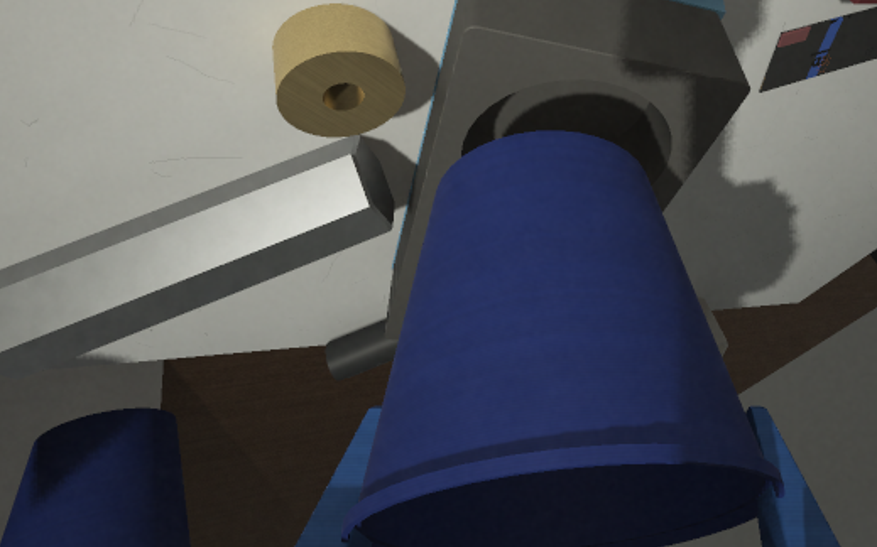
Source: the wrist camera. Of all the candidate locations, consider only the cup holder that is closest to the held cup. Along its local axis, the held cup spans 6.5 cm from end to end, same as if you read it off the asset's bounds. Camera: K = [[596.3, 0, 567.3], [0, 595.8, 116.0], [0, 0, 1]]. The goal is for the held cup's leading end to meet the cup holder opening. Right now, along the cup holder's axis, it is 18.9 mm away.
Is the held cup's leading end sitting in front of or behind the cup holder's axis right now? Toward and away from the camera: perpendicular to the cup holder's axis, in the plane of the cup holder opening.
In front

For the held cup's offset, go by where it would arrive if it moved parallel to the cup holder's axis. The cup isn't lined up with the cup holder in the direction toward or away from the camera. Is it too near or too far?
Too near
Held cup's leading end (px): [543, 203]
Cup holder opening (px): [567, 158]
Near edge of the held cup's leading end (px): [534, 131]
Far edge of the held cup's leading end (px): [550, 259]
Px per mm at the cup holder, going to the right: 3.7
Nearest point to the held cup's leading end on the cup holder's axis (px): [574, 216]
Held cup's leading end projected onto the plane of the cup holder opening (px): [539, 144]
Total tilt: 0°
